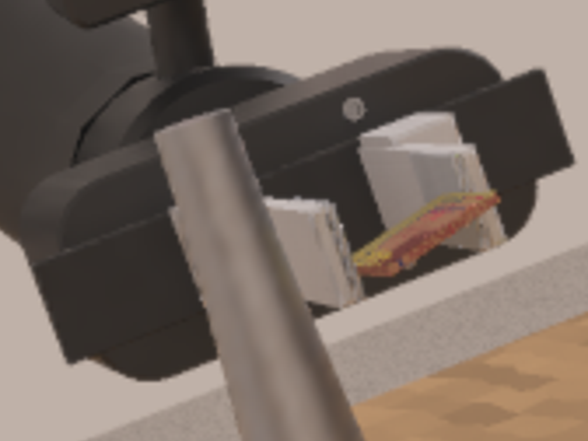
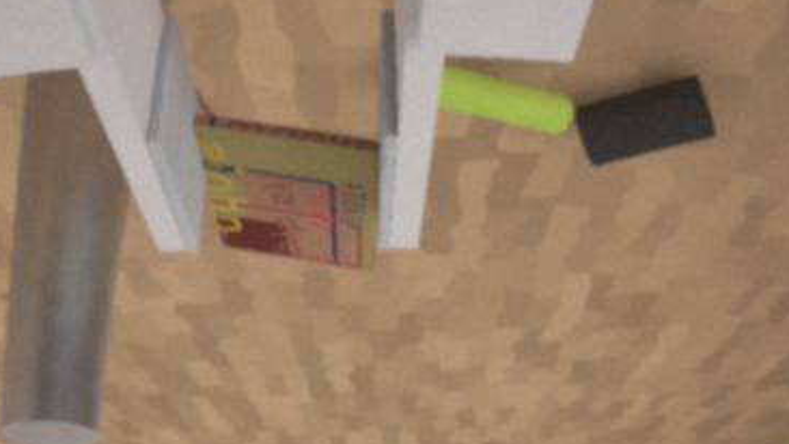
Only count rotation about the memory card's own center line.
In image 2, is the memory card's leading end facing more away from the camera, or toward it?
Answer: away
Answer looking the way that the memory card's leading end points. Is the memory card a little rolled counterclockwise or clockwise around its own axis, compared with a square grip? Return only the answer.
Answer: clockwise
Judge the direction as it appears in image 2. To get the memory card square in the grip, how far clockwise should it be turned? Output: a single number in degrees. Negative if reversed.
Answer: -12
